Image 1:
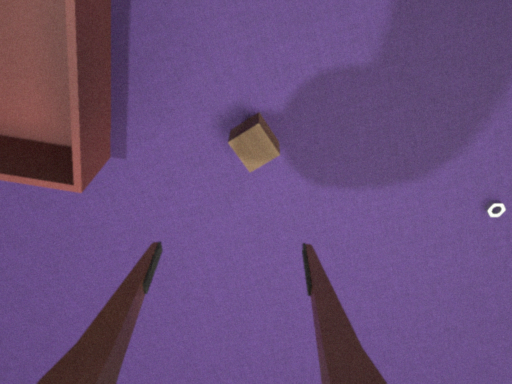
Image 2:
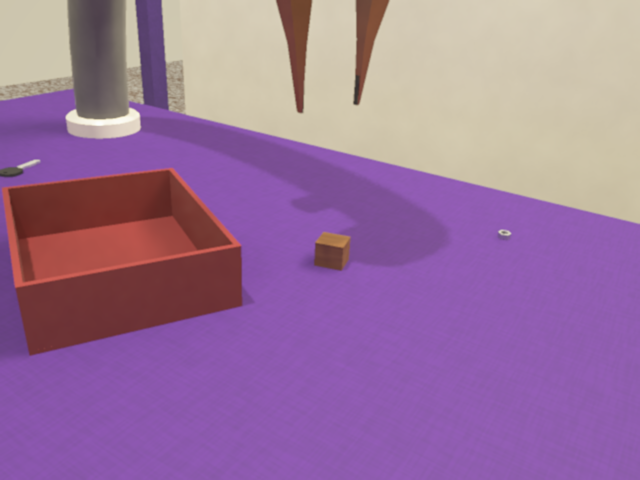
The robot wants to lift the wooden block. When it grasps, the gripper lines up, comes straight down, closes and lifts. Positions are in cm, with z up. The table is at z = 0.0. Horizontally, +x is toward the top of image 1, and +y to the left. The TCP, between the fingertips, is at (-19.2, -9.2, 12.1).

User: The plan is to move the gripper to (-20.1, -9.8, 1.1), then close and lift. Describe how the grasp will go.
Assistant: It's held firmly, and lifts cleanly.

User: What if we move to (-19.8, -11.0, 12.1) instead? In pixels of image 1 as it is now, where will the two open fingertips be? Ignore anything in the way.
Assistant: (216, 261) and (354, 262)

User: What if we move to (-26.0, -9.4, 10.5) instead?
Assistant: (191, 343) and (295, 345)

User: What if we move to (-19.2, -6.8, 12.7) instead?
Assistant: (87, 255) and (231, 257)

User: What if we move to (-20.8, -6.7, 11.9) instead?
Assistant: (101, 276) and (232, 278)

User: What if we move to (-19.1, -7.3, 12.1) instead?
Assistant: (108, 244) and (248, 246)

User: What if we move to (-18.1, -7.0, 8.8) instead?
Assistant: (123, 173) and (242, 174)

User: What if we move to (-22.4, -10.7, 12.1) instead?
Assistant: (212, 314) and (338, 316)
